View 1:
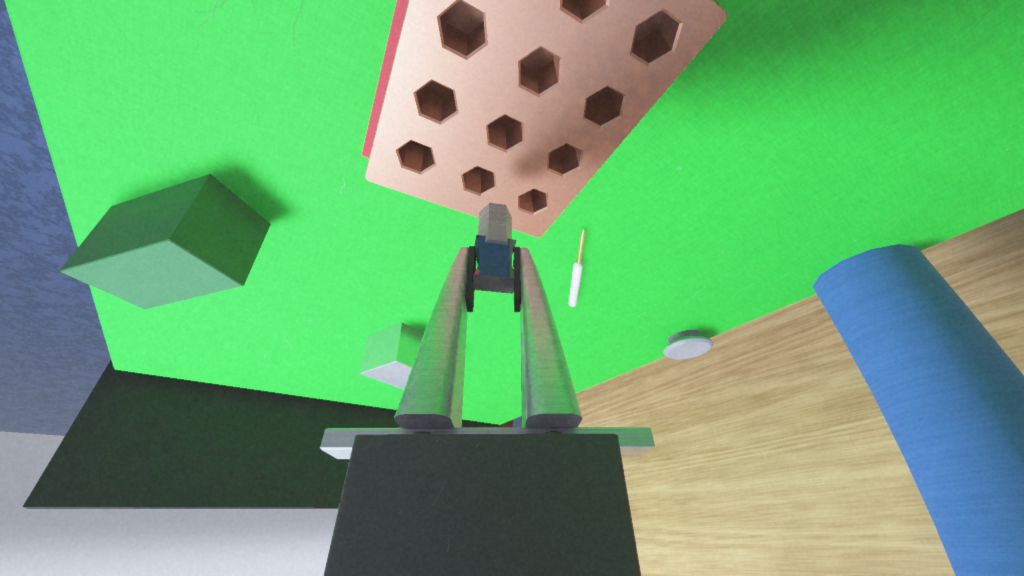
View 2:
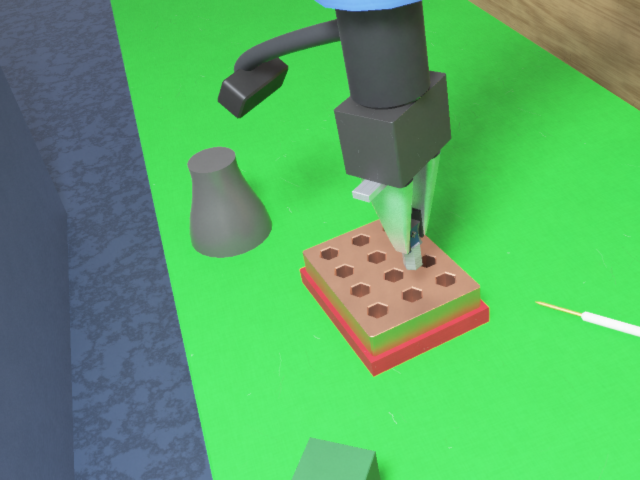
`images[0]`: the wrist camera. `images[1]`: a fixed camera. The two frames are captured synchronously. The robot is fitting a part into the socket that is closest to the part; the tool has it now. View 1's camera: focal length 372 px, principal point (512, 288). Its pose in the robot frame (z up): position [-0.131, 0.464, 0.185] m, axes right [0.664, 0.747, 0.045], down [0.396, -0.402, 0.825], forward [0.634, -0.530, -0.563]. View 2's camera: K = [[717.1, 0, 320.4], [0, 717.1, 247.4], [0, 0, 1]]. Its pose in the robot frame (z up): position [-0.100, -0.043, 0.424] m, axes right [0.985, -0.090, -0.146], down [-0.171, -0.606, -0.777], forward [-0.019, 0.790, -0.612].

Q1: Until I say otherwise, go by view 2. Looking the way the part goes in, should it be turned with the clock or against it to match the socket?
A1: With it
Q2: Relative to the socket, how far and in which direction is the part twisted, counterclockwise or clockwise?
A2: It's twisted 17° counterclockwise.
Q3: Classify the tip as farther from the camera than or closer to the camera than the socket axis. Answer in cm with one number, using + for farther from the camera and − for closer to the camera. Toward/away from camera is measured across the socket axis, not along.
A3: 0.73
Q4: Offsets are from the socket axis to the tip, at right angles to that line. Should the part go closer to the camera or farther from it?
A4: Closer
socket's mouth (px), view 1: (479, 181)
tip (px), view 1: (495, 213)
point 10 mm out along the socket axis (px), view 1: (479, 195)
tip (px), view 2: (413, 264)
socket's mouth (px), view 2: (412, 294)
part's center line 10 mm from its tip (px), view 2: (411, 254)
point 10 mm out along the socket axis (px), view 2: (411, 285)
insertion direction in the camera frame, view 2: [0.15, 0.78, 0.61]
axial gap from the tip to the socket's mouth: 2.44 cm
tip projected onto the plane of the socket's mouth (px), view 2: (415, 288)
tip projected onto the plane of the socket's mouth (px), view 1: (494, 178)
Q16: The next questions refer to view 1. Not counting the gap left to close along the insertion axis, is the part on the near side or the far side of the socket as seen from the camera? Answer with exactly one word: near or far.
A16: near
